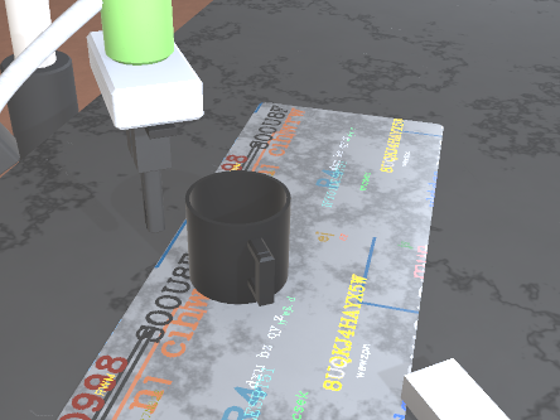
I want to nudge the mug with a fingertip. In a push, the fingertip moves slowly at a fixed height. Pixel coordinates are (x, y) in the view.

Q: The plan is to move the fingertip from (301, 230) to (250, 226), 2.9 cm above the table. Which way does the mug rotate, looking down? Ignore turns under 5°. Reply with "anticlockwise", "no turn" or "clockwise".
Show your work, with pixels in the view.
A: In the view, it goes mostly left.
The center of mass is at (240, 246).
The push's line passes above the center of mass.
Pushing left, above the center of mass, turns it counterclockwise.
Answer: anticlockwise
